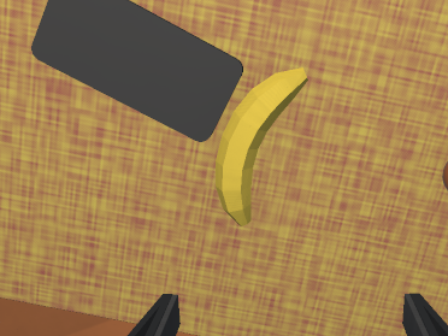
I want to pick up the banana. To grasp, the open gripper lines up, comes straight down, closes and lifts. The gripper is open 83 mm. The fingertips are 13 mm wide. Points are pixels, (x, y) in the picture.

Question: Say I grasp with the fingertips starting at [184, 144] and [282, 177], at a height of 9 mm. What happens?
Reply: It's held firmly, and lifts cleanly.
